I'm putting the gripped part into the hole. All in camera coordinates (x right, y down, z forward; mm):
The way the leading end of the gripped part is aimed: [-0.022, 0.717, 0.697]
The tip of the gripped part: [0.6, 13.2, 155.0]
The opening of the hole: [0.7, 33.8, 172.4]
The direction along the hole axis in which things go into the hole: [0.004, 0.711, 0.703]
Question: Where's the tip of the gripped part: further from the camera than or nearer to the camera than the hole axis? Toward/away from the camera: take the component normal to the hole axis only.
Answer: further
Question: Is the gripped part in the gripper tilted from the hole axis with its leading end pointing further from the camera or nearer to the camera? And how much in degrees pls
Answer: 0.5 degrees nearer
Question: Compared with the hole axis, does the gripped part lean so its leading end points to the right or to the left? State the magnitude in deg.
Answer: 1.5 degrees left
